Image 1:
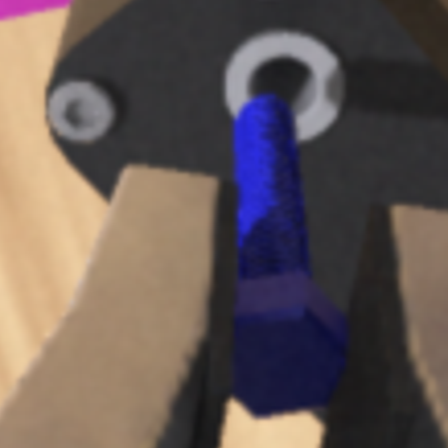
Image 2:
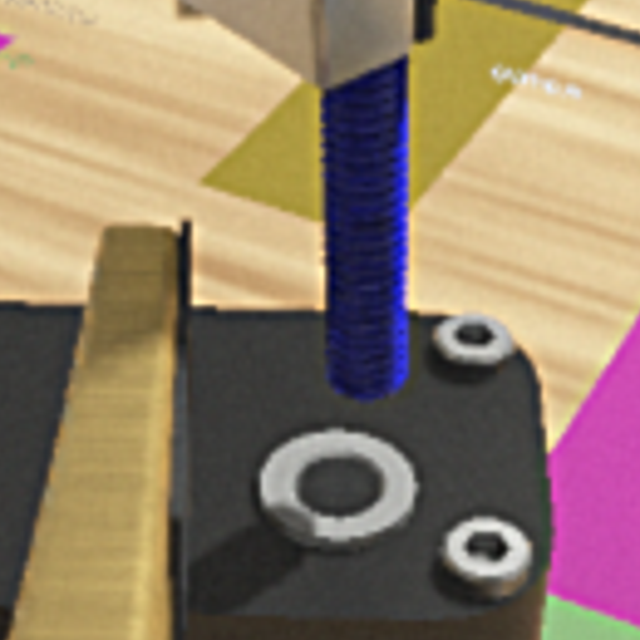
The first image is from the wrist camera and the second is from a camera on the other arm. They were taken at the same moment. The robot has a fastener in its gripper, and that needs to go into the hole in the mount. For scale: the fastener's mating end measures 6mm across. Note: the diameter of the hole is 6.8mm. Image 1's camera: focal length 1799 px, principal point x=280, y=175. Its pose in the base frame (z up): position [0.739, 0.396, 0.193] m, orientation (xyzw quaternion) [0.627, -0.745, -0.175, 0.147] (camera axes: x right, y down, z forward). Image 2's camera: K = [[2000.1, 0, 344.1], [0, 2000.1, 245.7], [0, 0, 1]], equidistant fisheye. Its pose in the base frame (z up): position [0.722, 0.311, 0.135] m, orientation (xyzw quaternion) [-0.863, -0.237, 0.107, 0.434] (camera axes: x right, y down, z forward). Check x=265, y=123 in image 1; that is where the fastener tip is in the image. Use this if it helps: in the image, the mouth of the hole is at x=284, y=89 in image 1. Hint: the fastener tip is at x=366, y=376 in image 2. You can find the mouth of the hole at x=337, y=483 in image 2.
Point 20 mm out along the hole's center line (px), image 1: x=285, y=178
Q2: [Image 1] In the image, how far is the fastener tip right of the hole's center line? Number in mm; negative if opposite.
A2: -1.8
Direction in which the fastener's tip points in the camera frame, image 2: [0.01, 0.79, 0.61]
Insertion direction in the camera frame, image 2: [-0.02, 0.80, 0.60]
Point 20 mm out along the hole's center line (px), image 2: x=343, y=276
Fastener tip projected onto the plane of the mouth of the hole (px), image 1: x=266, y=80
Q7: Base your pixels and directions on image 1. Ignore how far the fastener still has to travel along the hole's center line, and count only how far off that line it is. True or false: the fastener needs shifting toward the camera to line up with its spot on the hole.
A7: False
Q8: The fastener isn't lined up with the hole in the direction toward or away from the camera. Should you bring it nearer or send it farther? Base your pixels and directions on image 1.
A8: Farther
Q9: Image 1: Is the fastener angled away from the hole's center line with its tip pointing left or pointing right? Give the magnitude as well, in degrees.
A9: 2° left
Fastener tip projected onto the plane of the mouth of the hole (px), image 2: x=362, y=476
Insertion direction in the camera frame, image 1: [0.00, -0.45, 0.90]
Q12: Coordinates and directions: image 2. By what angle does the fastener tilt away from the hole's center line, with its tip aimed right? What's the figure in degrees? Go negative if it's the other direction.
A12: 2
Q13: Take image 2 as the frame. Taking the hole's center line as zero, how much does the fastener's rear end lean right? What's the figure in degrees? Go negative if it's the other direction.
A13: -2
